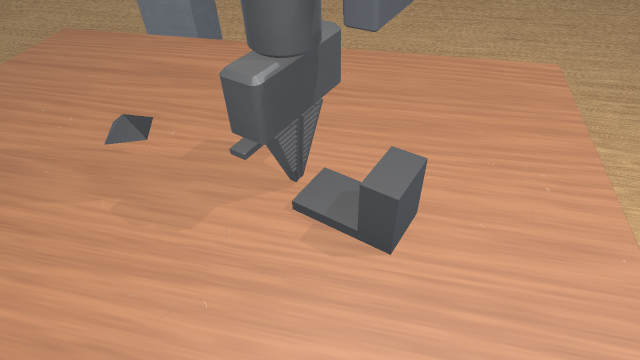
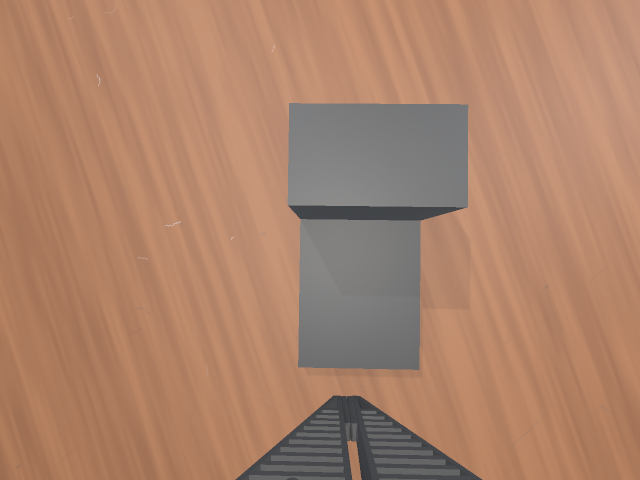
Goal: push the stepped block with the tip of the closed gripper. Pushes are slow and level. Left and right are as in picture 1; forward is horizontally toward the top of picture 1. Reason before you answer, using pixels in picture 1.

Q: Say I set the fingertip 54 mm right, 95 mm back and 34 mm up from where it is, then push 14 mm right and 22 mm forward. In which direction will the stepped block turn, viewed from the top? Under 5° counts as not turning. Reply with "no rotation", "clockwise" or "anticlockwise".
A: Center of mass: (376, 200)
Path: (364, 230) to (380, 207)
Looking along the push, its line passes 13 mm right of the center of mass.
Pushing on the right turns it counterclockwise.
Answer: anticlockwise
